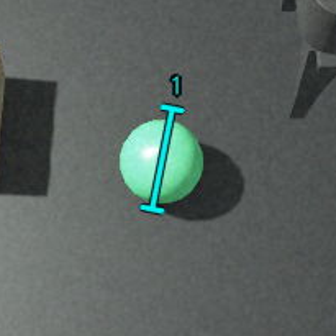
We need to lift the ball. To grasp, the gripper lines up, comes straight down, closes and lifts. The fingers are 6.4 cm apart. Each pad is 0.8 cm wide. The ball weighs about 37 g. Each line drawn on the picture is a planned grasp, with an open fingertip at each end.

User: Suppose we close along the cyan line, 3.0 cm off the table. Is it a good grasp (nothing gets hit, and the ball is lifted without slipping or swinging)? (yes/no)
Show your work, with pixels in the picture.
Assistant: Open fingertips: (152, 209) and (172, 108)
Way in: clear.
The fingers overlap it by 1.9 cm from their tips.
Width at the pads: 4.7 cm
Once gripped, the pads press on it about 10° from head-on.
Weight: about 37 g
Center of mass: (161, 161), 0.1 cm horizontally from the middle of where it's gripped
The pads can hold that.
Answer: yes
